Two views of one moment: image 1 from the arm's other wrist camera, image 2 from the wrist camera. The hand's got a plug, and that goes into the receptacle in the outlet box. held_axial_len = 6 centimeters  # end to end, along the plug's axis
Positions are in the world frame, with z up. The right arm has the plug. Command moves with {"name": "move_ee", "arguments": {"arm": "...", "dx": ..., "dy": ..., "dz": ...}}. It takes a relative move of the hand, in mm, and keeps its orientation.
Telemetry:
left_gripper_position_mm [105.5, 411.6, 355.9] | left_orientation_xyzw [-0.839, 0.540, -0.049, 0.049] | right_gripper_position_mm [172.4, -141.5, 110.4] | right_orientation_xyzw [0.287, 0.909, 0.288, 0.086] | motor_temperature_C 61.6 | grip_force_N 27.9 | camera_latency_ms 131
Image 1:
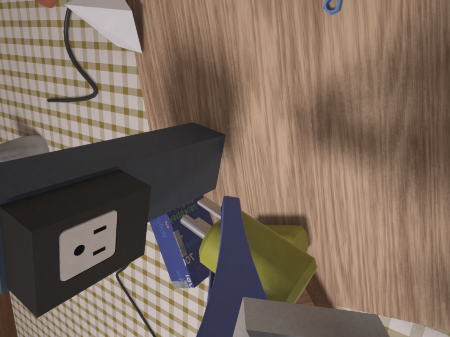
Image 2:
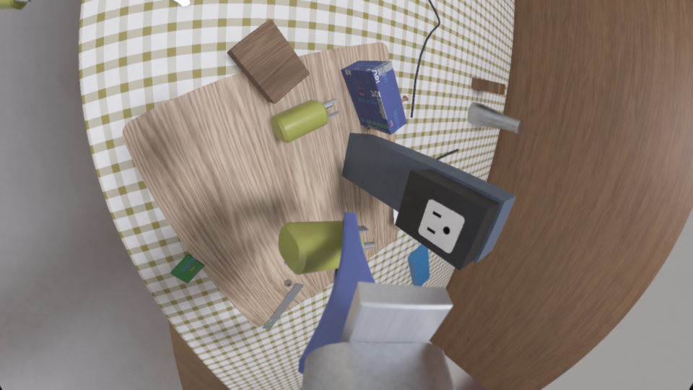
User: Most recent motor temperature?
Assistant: 61.6 C

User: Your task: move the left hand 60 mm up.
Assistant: {"name": "move_ee", "arguments": {"arm": "left", "dx": 0.0, "dy": 0.0, "dz": 60.0}}
